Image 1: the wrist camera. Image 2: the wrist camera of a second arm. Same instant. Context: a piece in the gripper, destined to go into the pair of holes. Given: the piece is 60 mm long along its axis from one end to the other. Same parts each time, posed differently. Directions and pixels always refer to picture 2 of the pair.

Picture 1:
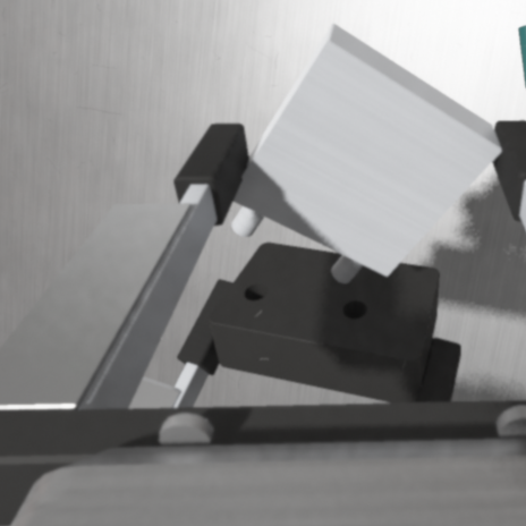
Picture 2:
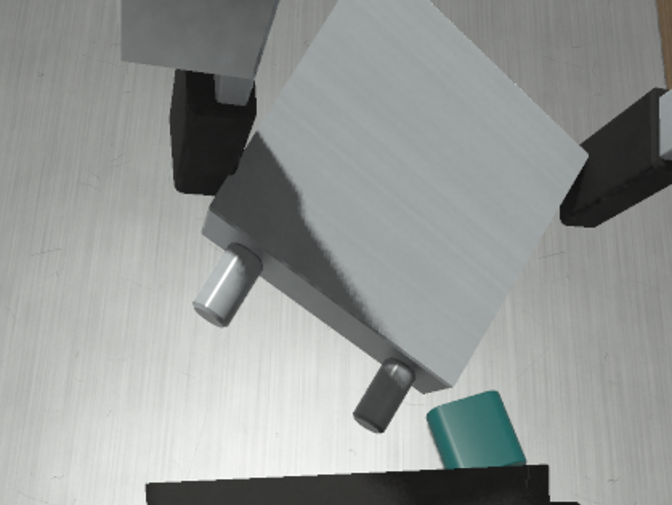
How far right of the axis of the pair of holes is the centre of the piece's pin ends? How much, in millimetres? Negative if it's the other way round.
-2
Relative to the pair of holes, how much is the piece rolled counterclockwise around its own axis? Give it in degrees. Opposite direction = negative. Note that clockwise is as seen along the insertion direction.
14
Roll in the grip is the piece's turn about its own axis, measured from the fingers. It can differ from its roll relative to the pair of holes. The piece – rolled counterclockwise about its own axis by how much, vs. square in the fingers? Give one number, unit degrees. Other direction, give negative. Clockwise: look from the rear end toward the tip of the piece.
-1
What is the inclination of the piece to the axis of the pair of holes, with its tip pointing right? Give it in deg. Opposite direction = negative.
-34
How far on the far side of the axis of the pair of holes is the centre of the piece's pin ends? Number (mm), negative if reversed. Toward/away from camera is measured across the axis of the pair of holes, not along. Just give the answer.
1
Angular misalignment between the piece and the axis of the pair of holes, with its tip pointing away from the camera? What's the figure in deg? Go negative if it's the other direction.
-7
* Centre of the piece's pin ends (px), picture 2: (291, 374)
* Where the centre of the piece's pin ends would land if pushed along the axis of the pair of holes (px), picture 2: (297, 476)

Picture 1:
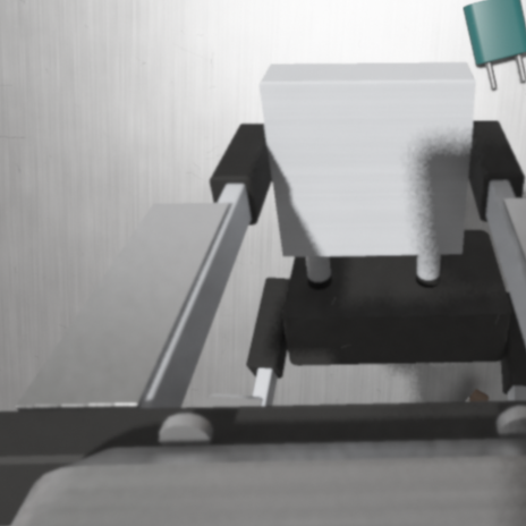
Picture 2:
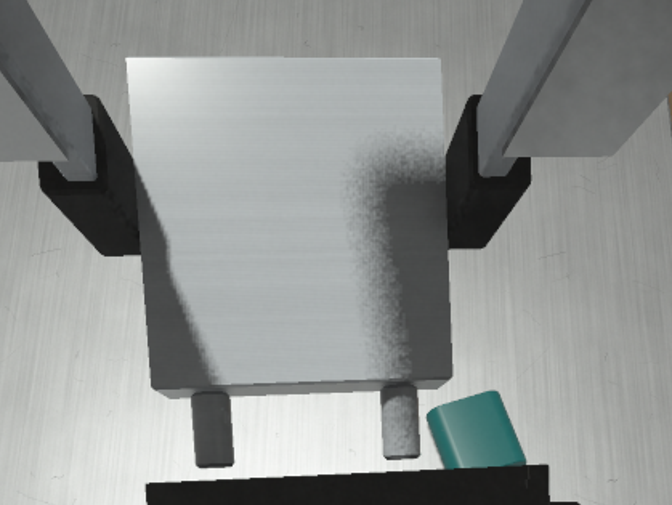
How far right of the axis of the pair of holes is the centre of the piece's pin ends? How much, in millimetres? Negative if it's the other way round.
0
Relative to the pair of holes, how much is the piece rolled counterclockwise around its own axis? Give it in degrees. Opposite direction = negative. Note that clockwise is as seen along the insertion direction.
0
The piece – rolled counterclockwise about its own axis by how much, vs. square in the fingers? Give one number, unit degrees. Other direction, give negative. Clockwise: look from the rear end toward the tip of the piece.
0
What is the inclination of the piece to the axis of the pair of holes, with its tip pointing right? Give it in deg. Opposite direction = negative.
0
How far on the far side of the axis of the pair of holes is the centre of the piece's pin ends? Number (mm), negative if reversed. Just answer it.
0
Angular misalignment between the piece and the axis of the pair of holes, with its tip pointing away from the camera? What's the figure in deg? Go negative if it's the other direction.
0
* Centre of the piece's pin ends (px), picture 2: (309, 463)
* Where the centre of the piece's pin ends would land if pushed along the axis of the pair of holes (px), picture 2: (310, 476)

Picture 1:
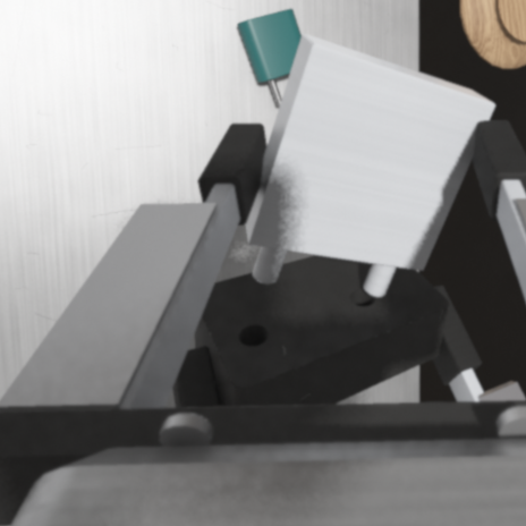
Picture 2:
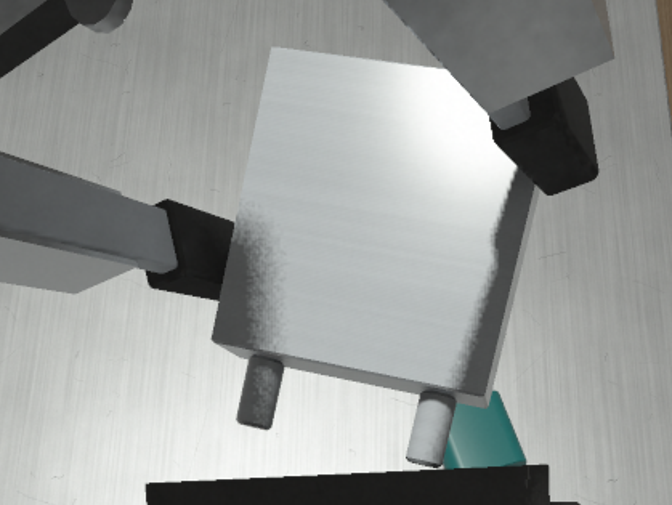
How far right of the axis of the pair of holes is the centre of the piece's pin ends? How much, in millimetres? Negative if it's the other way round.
5
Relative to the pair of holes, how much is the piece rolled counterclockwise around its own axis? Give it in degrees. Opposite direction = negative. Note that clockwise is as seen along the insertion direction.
-16
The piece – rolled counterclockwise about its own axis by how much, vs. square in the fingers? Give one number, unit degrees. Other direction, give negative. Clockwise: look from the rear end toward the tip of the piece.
19
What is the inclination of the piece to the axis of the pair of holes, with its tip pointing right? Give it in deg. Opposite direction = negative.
-16
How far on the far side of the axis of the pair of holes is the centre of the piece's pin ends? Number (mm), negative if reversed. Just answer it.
4
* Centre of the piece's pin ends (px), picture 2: (336, 445)
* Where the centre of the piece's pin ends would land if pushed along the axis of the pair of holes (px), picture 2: (337, 475)
